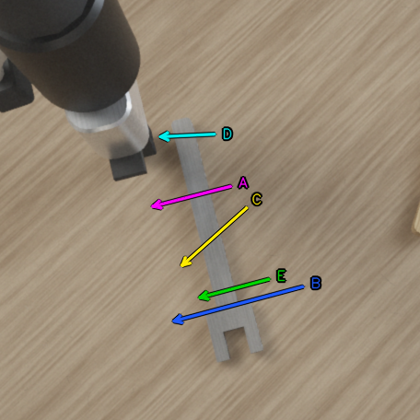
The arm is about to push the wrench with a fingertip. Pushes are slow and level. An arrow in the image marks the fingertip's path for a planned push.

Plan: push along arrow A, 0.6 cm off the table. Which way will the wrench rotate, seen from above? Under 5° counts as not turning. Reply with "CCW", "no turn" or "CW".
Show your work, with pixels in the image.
The push goes from (230, 186) to (153, 206).
In the image, it goes mostly left.
The center of mass is at (212, 246).
The push's line passes above the center of mass.
Pushing left, above the center of mass, turns it counterclockwise.
Answer: CCW
